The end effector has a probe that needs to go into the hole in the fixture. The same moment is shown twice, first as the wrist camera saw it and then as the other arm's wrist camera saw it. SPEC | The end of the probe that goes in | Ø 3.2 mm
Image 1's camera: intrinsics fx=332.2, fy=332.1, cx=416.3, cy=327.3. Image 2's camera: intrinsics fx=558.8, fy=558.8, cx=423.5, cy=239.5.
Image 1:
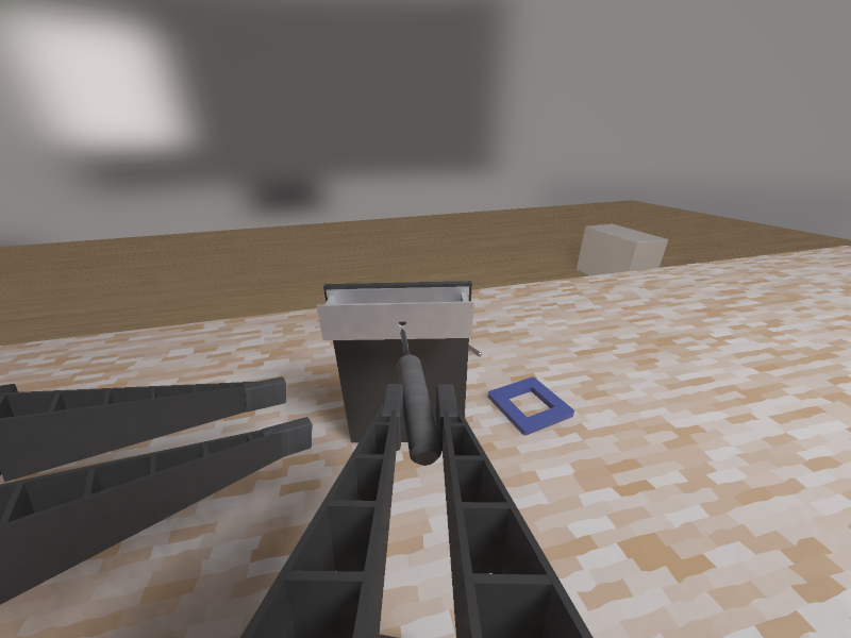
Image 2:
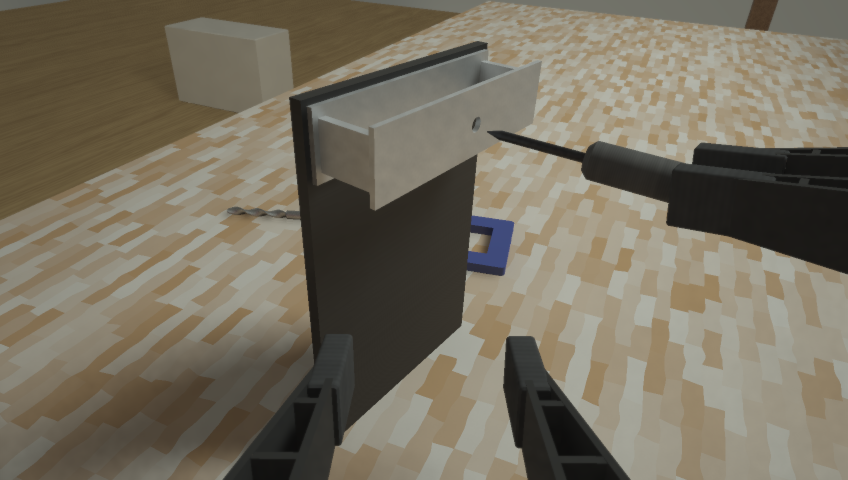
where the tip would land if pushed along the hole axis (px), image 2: [476, 128]
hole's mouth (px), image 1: [402, 323]
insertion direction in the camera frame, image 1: [0.01, -0.49, 0.87]
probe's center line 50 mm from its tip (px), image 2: [645, 174]
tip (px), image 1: [402, 328]
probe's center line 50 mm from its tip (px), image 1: [412, 385]
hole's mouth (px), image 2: [476, 124]
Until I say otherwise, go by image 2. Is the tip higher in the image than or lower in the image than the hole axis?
lower
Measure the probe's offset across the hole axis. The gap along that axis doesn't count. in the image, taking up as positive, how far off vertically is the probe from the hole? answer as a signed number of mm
-1.2 mm
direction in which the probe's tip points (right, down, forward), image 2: [-0.87, -0.32, 0.37]
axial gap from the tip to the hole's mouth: 4.2 mm
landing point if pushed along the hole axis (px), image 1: [402, 325]
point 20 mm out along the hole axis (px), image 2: [531, 140]
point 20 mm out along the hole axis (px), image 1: [400, 340]
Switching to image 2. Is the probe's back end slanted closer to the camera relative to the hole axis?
no
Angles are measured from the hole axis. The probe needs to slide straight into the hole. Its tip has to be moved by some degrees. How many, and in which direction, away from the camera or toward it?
9 degrees, away from the camera.
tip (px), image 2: [487, 131]
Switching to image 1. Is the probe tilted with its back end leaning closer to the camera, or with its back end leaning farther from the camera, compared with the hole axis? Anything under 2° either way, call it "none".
none
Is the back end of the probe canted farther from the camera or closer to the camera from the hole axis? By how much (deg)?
farther, 1°
